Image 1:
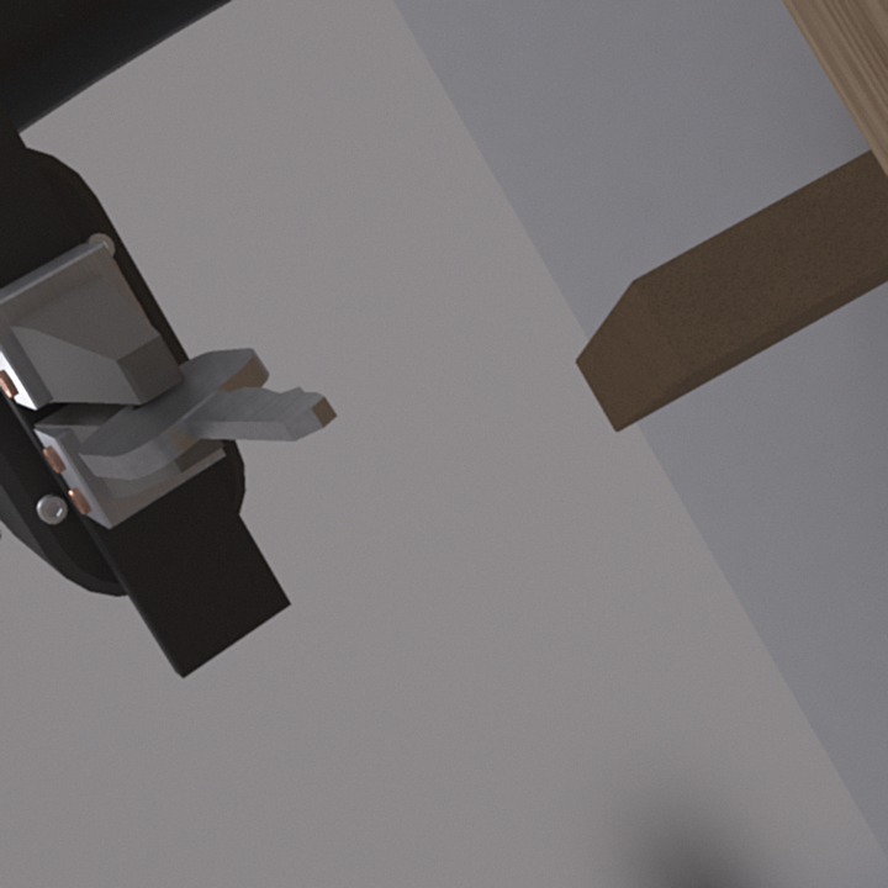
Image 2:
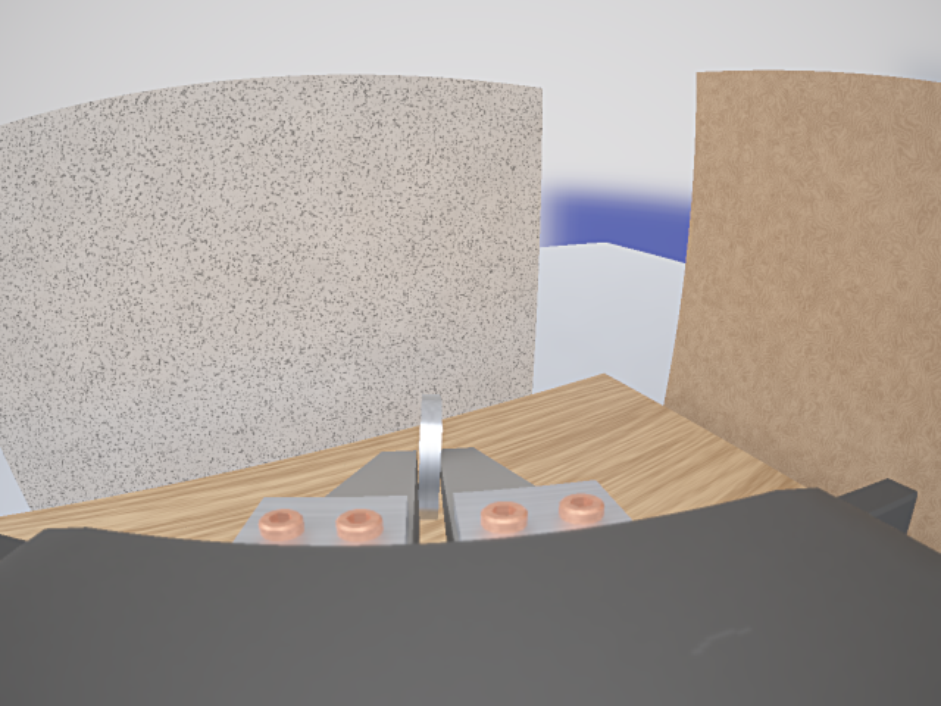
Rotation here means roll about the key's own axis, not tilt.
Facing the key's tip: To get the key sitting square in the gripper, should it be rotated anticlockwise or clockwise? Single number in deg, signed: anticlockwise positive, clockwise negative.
-5
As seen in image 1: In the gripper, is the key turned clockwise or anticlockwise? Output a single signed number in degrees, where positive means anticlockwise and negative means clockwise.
5
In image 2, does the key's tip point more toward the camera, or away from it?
away
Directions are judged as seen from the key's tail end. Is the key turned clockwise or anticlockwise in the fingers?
clockwise
